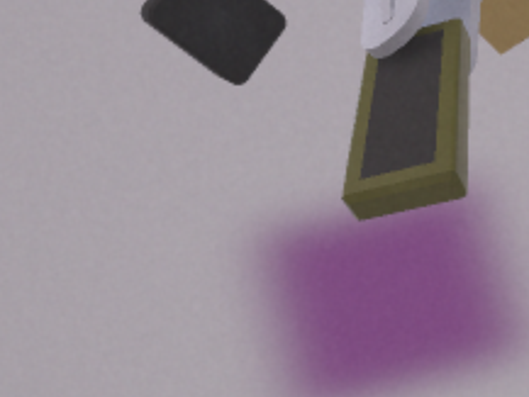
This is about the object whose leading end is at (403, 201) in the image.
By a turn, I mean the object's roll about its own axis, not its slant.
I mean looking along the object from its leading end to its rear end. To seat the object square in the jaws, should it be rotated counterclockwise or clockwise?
counterclockwise
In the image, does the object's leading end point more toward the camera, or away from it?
toward
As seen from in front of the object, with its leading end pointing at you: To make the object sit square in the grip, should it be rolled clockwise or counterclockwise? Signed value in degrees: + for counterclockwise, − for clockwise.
20.0
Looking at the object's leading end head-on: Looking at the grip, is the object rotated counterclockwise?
no
